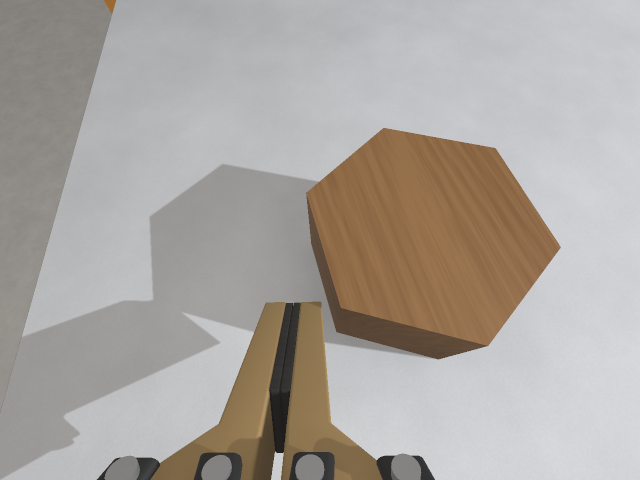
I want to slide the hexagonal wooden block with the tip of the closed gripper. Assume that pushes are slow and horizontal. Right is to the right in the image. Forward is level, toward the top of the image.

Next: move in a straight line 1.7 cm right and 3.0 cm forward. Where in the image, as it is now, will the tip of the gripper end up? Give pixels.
(343, 245)

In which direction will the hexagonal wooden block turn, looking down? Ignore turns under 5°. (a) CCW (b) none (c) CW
c

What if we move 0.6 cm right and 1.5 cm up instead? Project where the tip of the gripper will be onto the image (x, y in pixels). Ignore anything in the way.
(310, 318)

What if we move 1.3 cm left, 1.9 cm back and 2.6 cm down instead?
(264, 391)

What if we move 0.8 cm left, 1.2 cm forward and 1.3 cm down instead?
(278, 301)

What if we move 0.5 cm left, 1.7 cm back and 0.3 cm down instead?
(276, 383)
